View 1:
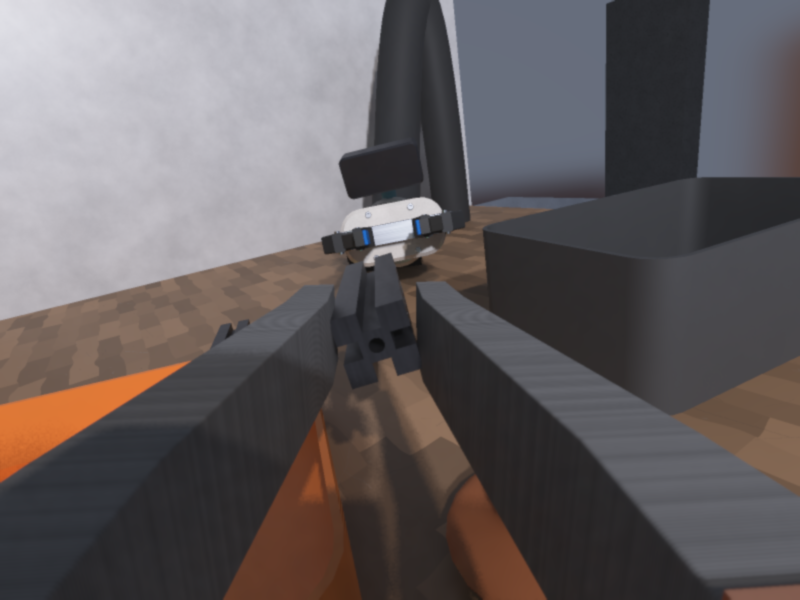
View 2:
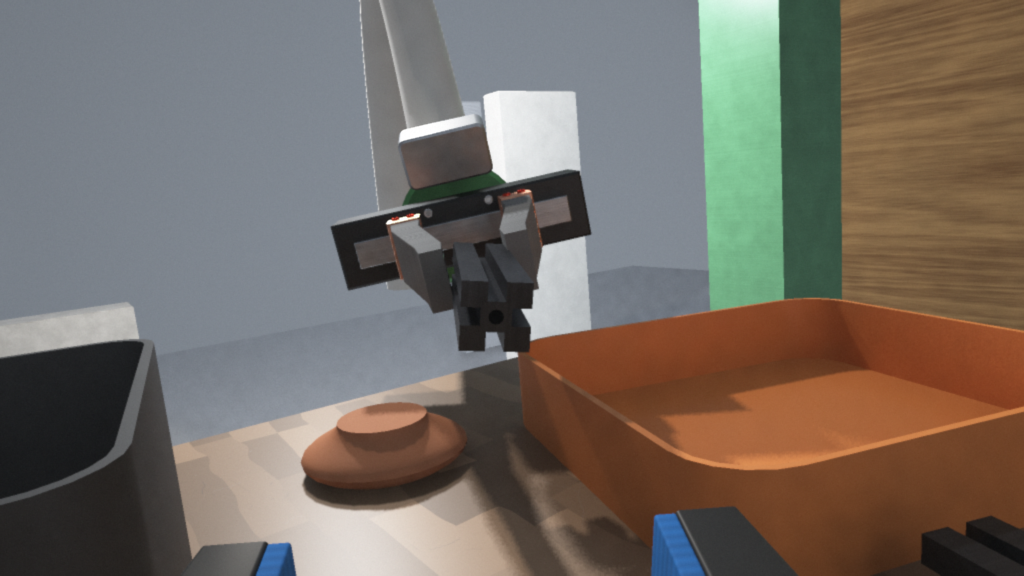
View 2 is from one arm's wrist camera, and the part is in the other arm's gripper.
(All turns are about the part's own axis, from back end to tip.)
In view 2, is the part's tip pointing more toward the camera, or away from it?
toward

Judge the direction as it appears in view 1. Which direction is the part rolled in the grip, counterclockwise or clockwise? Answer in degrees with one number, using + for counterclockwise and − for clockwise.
+15

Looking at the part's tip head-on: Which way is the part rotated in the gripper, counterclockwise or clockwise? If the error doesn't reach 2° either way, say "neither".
clockwise
